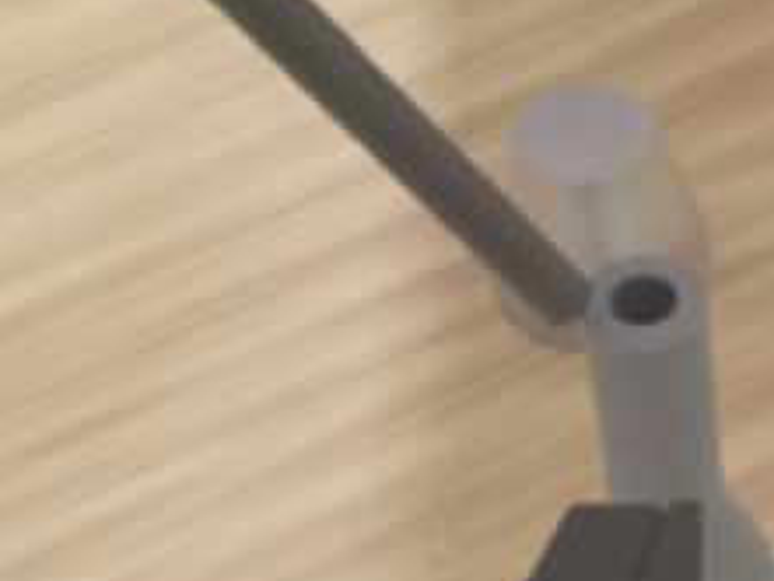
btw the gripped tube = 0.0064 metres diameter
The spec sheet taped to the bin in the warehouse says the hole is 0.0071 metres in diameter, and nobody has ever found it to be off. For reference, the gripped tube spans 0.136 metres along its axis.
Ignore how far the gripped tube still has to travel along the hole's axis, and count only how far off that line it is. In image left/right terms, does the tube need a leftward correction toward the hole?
No

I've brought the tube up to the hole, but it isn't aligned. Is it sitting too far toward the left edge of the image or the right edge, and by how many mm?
The left edge, 7.7 mm

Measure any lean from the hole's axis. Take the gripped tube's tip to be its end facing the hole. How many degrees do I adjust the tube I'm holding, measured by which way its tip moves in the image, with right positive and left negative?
-28°
